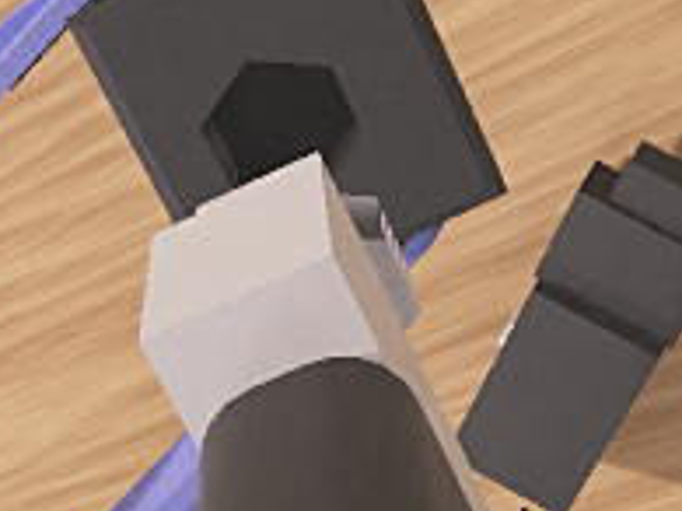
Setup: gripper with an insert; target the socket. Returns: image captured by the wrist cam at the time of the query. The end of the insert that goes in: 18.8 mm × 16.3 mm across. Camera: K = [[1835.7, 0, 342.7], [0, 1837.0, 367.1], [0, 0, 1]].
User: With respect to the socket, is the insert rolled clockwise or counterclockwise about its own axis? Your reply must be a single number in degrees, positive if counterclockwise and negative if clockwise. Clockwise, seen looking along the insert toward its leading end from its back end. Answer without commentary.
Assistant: 0

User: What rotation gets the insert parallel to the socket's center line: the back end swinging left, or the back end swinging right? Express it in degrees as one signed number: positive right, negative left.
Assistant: 0

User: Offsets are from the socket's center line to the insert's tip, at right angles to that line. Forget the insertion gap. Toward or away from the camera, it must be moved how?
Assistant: Toward the camera

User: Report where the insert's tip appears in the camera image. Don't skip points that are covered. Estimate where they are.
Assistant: [328, 257]

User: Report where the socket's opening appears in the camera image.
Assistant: [283, 133]

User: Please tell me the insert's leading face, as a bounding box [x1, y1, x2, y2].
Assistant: [257, 192, 400, 320]

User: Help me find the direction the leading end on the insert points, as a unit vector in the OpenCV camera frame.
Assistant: [-0.05, -0.39, 0.92]

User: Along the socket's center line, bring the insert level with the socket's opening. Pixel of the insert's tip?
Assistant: [320, 179]
